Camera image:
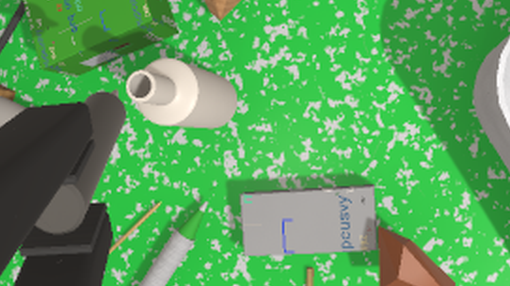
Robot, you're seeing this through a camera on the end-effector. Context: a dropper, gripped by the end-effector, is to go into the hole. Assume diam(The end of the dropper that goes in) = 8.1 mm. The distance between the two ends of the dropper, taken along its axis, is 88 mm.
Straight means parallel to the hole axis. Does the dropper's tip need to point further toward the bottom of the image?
Yes
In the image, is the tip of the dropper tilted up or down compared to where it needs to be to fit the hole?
up
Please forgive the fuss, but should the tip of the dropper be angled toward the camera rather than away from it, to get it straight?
Yes
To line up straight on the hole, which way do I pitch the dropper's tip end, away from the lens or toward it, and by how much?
Toward the lens, 19°
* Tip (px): [116, 91]
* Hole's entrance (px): [140, 85]
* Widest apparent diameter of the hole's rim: 24 px
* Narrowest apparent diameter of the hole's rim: 22 px
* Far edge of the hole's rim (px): [129, 83]
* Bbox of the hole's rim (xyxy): [129, 73, 151, 98]
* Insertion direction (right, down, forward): [0.18, 0.07, 0.98]
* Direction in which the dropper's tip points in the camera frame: [-0.09, -0.28, 0.96]
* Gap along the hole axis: 21.2 mm
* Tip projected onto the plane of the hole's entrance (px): [139, 96]
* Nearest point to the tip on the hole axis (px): [116, 80]
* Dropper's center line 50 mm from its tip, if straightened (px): [39, 77]
